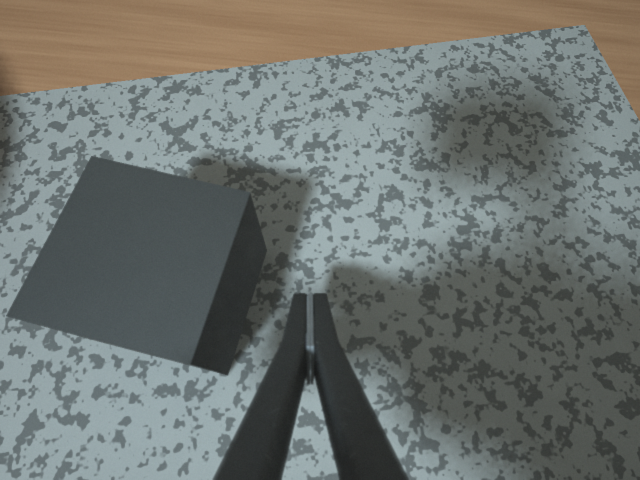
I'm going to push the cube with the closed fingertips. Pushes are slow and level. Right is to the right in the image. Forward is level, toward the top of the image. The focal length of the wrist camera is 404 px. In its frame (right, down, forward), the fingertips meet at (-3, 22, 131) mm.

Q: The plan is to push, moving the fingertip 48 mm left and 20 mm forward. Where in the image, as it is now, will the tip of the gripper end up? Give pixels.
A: (168, 249)

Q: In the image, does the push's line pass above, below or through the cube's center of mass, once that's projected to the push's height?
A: Above it

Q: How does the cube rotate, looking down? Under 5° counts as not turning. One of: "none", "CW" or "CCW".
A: CCW

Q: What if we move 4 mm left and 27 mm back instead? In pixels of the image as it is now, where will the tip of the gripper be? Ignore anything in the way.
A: (296, 398)

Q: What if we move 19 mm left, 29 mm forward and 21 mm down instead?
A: (263, 247)

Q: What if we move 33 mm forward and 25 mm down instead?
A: (310, 242)

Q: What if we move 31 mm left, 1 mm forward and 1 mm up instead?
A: (214, 303)
